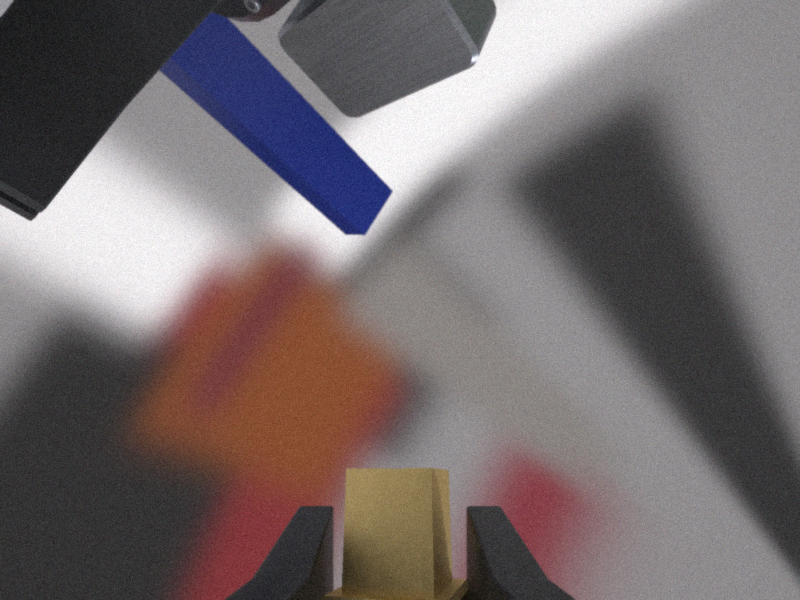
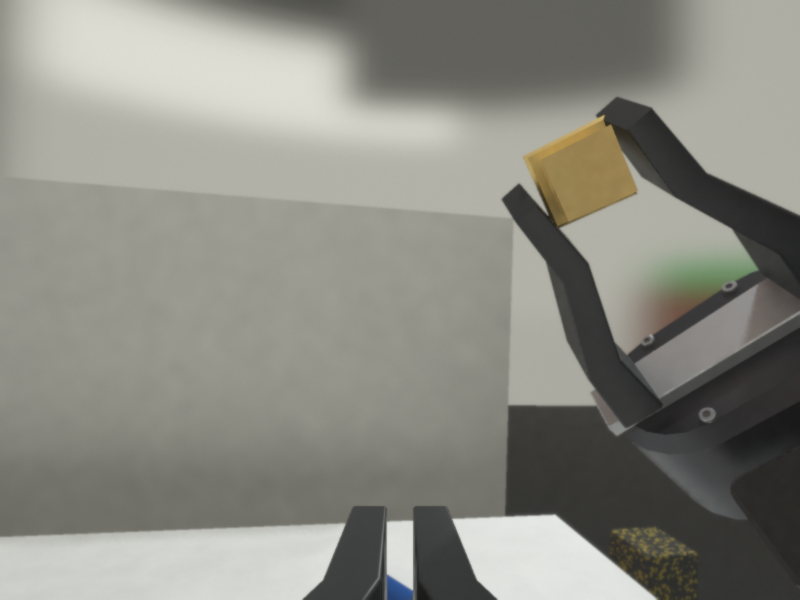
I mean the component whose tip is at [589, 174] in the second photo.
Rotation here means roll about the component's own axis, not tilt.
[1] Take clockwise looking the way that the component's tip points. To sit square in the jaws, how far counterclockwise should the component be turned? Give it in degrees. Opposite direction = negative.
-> -16
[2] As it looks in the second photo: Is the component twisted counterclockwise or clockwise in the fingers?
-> clockwise
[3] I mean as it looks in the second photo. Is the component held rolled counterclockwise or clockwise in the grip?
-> clockwise
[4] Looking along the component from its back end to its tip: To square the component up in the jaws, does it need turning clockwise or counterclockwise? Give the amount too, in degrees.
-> clockwise, 16 degrees
